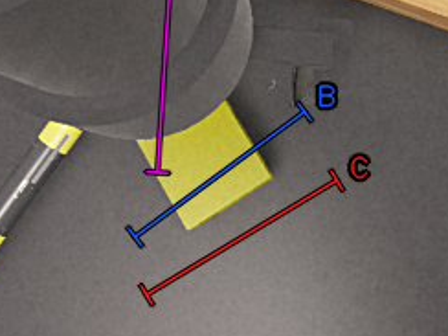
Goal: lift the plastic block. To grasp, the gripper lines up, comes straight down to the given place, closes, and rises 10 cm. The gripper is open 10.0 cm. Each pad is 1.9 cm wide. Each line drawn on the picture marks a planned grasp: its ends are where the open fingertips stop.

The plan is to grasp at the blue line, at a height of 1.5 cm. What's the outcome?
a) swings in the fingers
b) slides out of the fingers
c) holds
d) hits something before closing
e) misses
c
